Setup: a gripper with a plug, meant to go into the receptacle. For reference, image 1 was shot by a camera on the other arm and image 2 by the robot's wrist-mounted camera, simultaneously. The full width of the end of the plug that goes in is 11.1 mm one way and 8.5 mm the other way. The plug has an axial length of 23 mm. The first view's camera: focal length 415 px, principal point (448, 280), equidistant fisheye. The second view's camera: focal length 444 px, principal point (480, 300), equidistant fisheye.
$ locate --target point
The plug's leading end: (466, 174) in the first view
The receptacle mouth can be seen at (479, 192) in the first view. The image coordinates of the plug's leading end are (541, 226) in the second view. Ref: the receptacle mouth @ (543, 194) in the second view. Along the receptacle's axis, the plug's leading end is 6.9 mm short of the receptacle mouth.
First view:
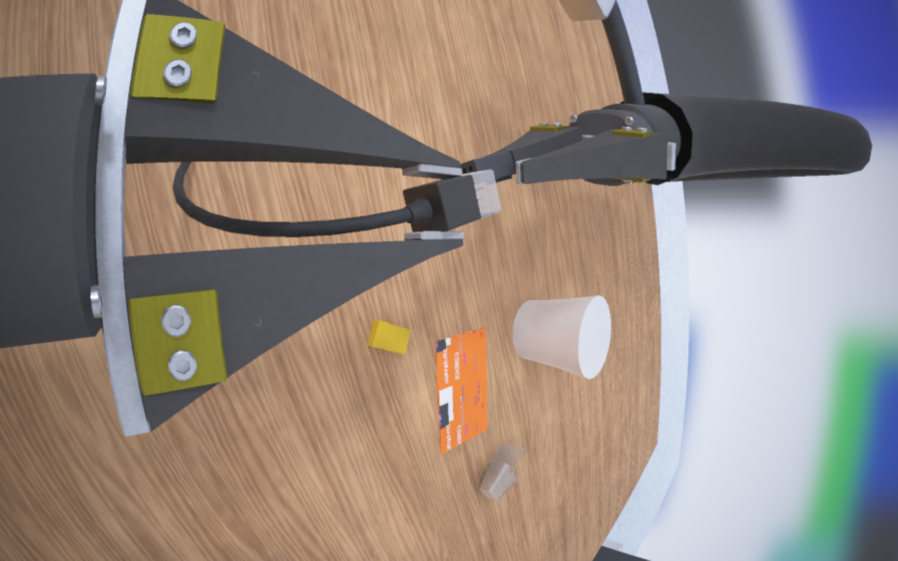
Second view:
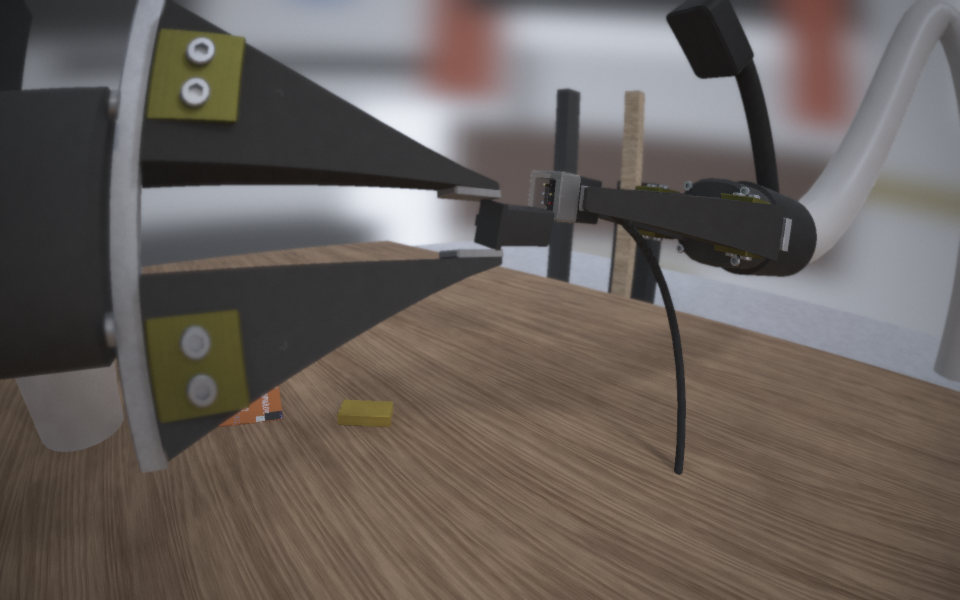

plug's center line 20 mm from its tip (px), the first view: (501, 166)
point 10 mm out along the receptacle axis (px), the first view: (498, 187)
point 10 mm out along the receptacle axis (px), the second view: (523, 192)
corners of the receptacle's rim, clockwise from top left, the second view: (535, 177), (556, 178), (552, 213), (532, 210)
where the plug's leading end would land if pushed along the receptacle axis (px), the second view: (555, 227)
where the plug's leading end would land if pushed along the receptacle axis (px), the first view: (453, 177)
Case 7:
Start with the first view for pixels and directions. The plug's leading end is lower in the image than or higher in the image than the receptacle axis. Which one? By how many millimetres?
higher, 7.0 mm
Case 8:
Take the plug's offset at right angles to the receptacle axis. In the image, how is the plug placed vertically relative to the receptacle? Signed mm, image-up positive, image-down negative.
+7.0 mm
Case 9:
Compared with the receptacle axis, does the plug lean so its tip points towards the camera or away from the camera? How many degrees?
0°
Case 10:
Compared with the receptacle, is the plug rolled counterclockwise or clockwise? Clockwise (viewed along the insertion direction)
clockwise
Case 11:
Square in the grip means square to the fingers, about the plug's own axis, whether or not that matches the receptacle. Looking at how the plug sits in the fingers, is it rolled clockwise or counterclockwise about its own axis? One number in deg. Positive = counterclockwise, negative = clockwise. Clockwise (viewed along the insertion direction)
-17
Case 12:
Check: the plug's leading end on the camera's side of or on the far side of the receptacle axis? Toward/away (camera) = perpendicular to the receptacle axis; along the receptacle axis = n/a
far side
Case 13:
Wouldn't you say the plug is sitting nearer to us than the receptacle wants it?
No
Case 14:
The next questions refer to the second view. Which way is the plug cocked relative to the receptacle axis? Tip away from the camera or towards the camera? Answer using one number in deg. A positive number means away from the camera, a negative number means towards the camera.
0
